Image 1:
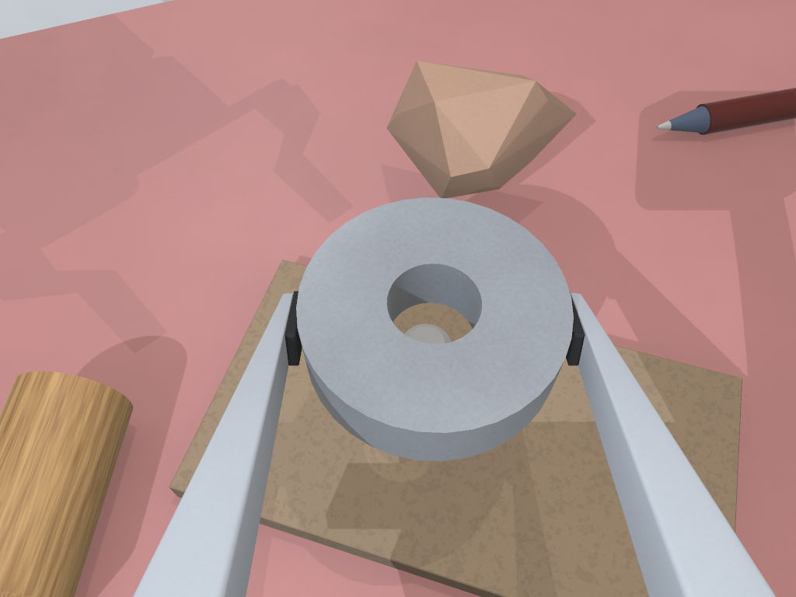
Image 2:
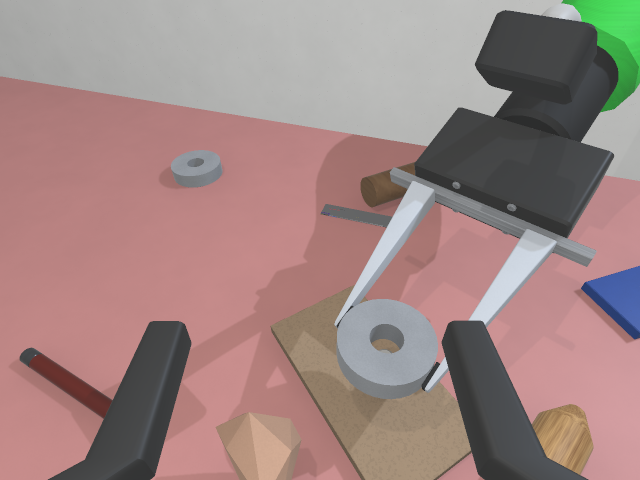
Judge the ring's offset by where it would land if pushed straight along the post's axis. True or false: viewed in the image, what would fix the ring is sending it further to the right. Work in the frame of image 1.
False
